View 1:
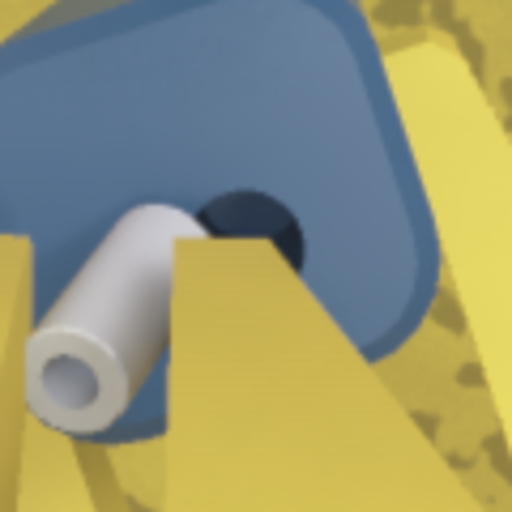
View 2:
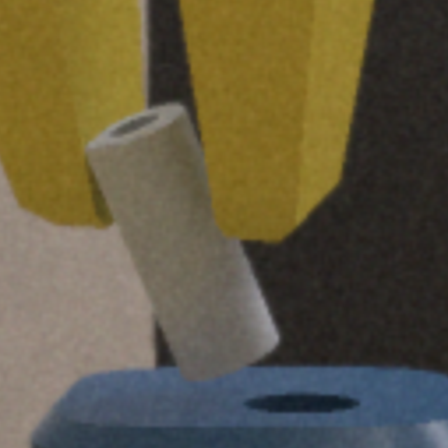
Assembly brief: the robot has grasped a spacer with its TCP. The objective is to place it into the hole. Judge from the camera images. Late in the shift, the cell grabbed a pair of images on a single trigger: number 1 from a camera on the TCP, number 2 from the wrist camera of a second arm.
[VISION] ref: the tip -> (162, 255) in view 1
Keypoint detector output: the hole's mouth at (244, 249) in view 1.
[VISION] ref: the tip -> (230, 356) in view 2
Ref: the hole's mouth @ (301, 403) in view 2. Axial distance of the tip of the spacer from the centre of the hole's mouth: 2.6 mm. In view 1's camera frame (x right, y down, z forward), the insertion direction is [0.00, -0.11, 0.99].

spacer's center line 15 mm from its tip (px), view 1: (70, 381)
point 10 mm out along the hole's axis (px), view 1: (241, 280)
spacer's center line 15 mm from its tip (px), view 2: (133, 126)
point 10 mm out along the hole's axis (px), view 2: (301, 235)
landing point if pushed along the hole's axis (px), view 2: (230, 398)
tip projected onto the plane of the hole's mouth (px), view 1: (164, 247)
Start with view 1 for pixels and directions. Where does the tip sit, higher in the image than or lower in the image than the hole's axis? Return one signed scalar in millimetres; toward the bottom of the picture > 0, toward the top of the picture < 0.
-0.1
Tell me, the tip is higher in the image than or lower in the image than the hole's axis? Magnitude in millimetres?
higher, 0.1 mm
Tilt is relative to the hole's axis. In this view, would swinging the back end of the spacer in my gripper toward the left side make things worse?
Yes
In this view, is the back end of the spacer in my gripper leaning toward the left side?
Yes
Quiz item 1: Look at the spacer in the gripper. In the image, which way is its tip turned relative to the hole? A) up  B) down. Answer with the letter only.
A
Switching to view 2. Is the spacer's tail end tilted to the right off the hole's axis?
no
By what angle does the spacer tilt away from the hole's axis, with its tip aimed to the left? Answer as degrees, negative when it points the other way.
-21.0
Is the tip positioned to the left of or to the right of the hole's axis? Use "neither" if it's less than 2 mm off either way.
left
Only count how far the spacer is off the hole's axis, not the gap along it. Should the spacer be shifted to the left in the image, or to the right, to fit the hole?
It should be shifted to the right.
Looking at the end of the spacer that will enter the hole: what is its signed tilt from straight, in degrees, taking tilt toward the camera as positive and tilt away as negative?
-10.9°
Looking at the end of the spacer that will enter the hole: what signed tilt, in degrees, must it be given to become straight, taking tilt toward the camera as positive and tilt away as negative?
10.9°
